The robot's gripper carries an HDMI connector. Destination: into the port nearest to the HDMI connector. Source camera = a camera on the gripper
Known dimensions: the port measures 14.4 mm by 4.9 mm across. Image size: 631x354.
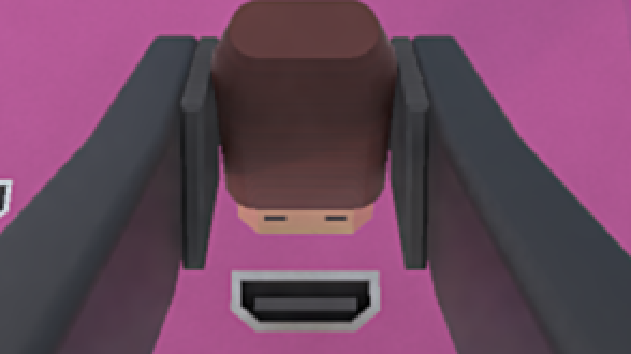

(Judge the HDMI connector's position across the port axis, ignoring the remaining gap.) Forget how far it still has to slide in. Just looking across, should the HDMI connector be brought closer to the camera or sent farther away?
closer
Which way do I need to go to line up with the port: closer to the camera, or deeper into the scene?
Closer to the camera.
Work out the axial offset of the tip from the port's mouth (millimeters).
12.4
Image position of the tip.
[305, 214]
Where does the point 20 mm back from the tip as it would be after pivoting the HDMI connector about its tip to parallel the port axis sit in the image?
[305, 128]
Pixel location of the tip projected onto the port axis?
[305, 258]
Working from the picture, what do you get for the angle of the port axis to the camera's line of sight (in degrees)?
20
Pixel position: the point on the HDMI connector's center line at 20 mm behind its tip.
[304, 127]
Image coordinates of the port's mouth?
[305, 301]
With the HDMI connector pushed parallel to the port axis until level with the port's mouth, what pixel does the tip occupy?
[305, 258]
